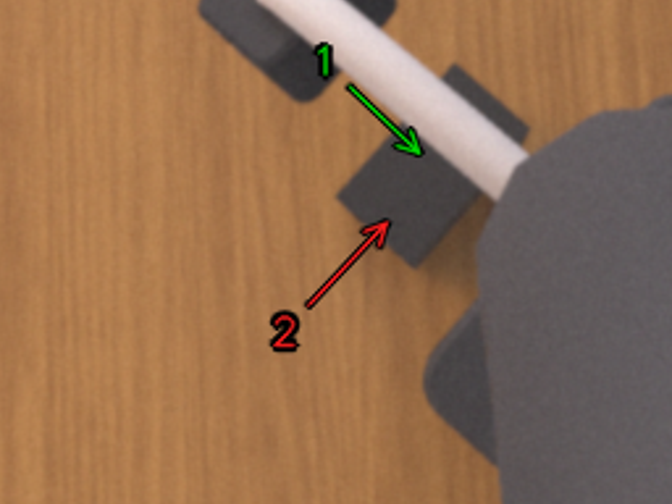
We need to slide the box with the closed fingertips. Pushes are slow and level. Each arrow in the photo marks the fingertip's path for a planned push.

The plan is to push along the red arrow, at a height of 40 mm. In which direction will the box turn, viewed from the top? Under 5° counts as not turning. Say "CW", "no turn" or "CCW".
no turn
